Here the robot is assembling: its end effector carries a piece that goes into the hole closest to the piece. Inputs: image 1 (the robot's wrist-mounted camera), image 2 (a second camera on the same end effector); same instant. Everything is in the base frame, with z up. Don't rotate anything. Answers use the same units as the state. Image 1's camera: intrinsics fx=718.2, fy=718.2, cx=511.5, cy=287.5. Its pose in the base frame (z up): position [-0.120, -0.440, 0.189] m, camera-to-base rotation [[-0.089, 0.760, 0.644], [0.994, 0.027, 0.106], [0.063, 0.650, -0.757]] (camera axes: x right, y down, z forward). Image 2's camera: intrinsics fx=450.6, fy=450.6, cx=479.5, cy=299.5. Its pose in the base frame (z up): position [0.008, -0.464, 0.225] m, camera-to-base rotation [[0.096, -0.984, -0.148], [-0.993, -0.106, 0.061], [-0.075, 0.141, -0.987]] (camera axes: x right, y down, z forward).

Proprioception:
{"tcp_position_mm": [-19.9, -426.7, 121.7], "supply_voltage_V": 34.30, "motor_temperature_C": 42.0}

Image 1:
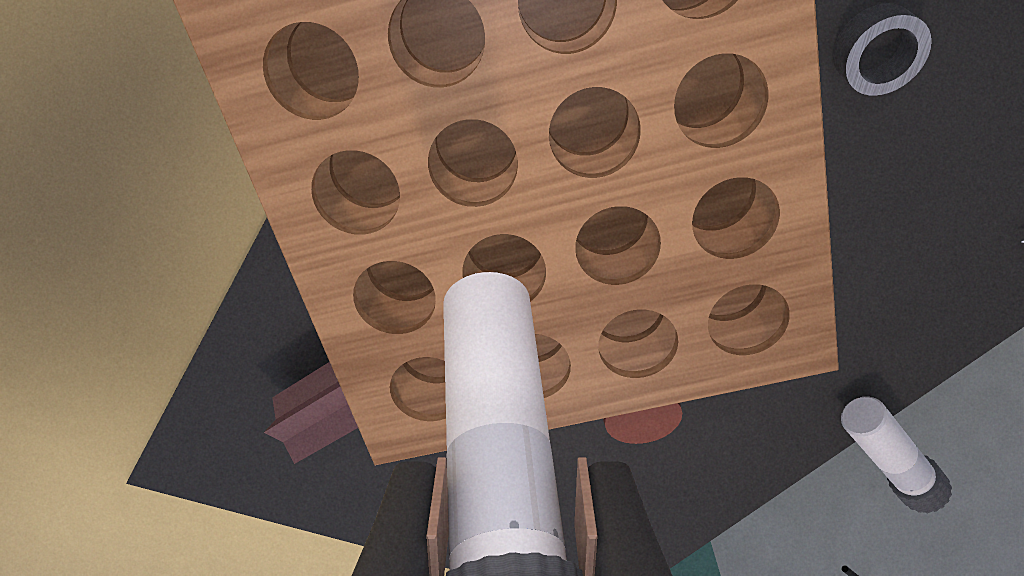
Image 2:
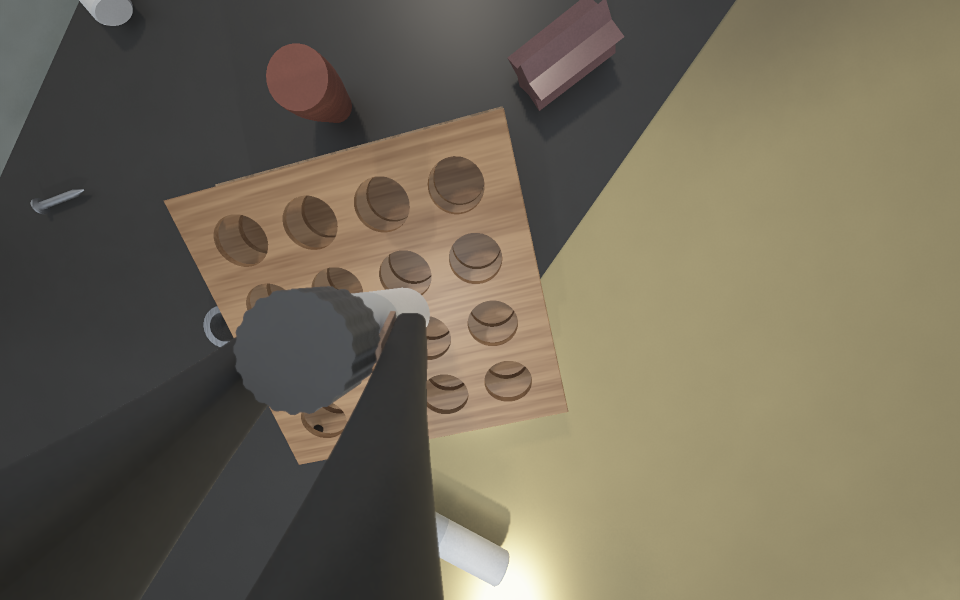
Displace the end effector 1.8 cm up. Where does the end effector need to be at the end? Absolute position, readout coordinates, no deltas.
[-19.9, -426.7, 139.7]
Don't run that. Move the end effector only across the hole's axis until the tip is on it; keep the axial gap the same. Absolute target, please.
[-15.2, -422.9, 123.2]
